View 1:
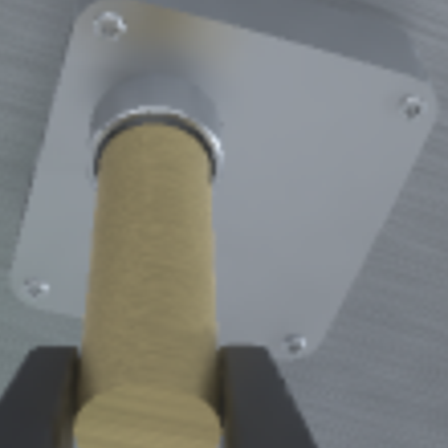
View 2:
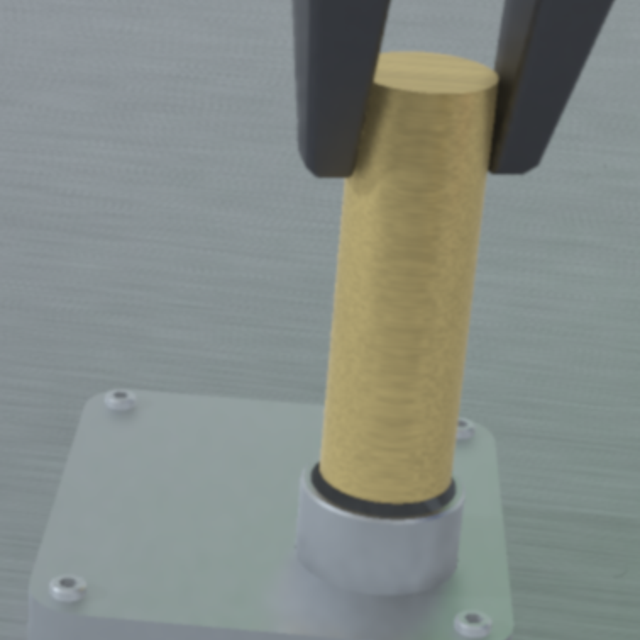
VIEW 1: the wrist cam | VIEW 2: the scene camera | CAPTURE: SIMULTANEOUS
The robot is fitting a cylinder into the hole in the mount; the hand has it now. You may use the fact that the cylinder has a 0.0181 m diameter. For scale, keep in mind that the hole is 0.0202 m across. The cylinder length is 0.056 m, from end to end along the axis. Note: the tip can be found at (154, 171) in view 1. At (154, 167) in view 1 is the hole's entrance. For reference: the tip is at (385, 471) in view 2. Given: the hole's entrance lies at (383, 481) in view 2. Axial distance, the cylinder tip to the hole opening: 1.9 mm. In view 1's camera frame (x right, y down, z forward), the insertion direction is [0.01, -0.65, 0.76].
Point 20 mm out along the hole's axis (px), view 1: (152, 243)
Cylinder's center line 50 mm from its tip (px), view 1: (148, 396)
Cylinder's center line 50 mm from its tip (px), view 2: (421, 120)
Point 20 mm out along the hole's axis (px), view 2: (396, 348)
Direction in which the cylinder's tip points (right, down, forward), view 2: [-0.06, 0.91, 0.42]
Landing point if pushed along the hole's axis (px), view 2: (384, 483)
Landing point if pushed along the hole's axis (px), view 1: (154, 164)
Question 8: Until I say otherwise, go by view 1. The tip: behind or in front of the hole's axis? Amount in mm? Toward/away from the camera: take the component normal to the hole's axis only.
In front, 0.6 mm
